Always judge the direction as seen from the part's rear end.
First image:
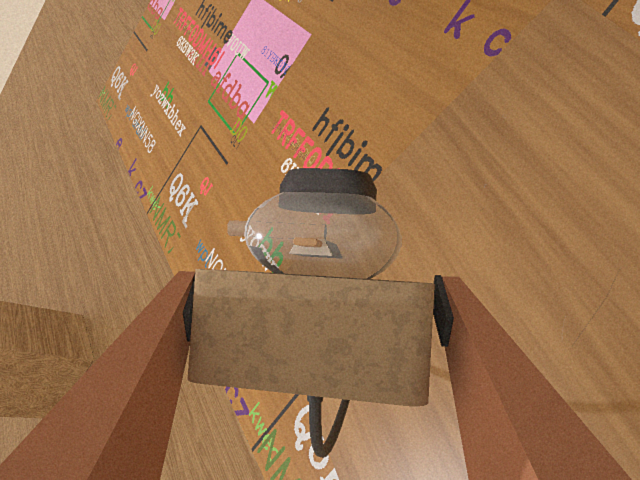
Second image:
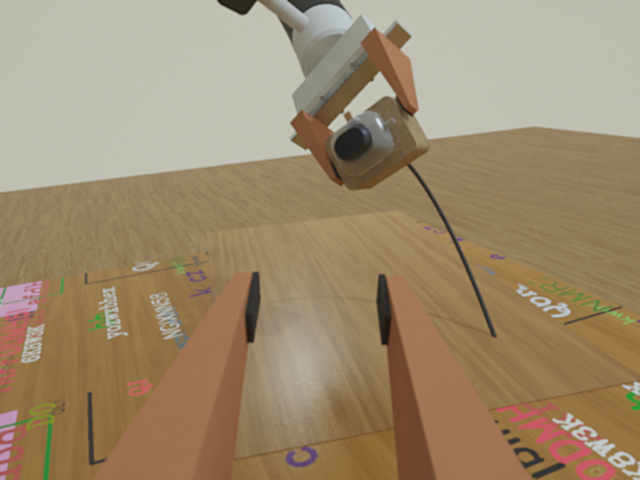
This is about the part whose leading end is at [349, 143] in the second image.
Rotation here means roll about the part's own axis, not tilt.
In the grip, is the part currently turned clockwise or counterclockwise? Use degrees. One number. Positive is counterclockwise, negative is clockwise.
+11.0
